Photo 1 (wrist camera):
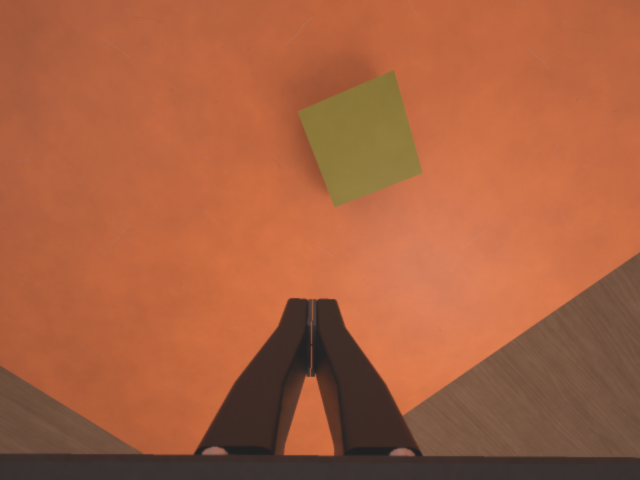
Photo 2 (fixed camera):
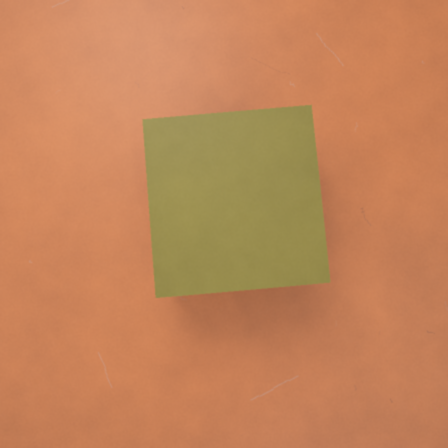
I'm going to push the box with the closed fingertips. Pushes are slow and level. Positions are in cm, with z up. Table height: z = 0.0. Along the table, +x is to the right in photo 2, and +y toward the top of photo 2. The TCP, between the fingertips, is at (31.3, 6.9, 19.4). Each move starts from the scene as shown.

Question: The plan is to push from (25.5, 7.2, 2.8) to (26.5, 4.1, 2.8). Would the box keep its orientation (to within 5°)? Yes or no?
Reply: No

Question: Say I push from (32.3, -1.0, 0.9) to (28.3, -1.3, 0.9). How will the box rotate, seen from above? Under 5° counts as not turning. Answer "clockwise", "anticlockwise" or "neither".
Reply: clockwise

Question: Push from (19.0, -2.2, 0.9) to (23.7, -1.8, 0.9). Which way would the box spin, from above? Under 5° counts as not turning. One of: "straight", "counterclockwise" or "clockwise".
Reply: counterclockwise

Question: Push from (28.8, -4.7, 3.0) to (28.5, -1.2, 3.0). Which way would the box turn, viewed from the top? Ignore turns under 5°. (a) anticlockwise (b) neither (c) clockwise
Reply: a

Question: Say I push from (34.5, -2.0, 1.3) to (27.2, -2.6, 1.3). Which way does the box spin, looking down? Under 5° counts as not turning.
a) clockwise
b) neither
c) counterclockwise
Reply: a
